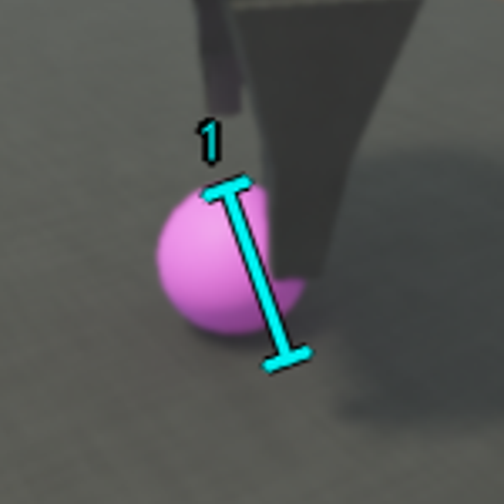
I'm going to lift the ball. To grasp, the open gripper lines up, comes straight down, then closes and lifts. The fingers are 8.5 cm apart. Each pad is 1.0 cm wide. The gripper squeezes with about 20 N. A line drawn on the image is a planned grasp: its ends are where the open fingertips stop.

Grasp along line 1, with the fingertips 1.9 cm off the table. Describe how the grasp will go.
It's held firmly, and lifts cleanly.
